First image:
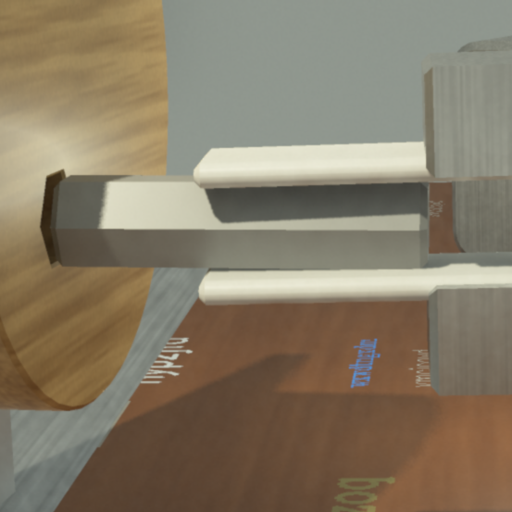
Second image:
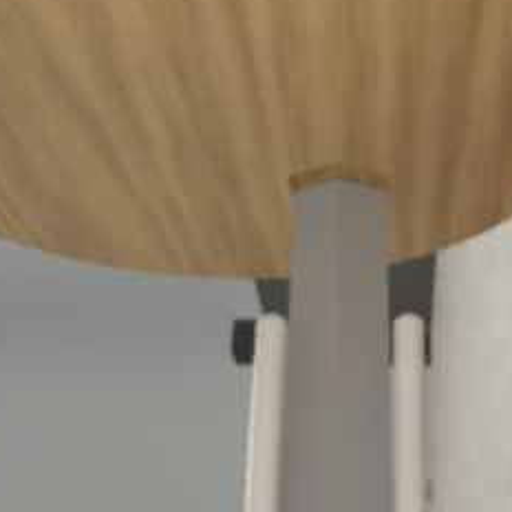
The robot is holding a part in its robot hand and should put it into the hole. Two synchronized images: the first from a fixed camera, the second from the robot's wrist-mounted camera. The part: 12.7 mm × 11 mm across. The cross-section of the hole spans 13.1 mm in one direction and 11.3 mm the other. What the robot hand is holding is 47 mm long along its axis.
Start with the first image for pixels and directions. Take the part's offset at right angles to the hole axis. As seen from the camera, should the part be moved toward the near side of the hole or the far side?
far
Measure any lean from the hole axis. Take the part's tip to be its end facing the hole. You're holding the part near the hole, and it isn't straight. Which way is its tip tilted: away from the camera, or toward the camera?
toward
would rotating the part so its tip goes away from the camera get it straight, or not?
yes
